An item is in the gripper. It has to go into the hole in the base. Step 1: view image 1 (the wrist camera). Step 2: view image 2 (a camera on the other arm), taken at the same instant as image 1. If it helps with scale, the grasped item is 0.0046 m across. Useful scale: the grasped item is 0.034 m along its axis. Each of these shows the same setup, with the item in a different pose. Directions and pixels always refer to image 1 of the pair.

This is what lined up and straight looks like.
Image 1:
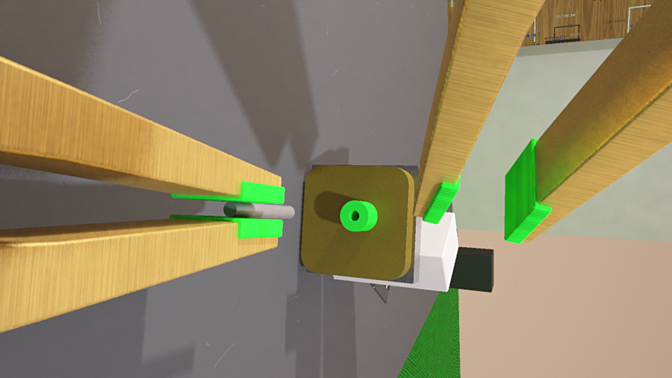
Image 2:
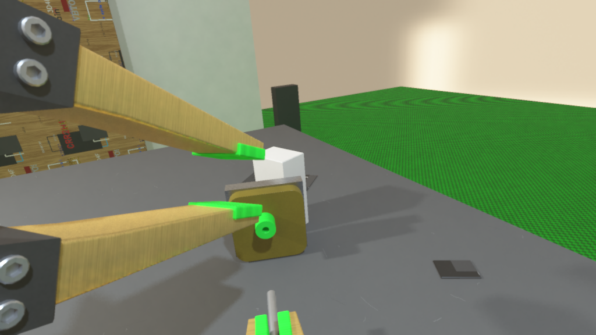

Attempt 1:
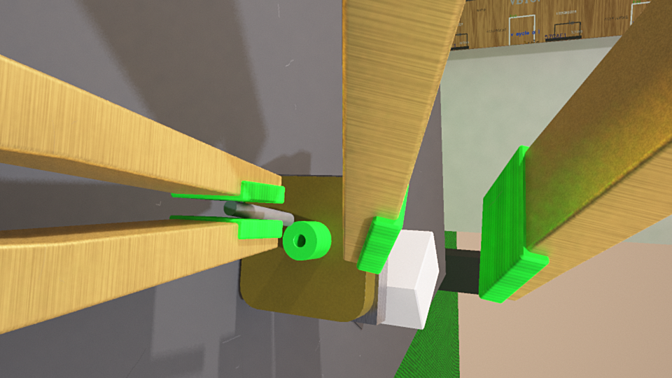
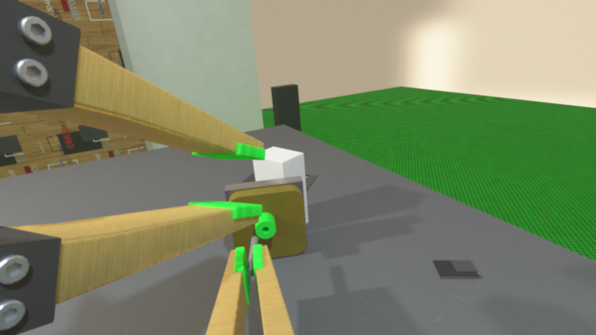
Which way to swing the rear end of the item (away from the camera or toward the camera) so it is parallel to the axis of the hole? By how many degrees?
0°
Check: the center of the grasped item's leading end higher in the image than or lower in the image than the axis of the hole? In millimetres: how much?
higher, 7.6 mm
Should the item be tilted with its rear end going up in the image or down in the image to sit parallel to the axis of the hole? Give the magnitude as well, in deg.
down, 5°
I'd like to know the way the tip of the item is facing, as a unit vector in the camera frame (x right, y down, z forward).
[0.40, 0.16, 0.90]
